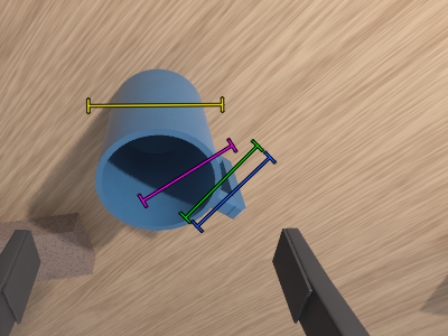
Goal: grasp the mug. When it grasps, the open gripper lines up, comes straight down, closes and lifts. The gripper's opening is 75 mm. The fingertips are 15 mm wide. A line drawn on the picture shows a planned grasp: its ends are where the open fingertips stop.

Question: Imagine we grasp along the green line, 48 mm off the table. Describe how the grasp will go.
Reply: It's held firmly, and lifts cleanly.
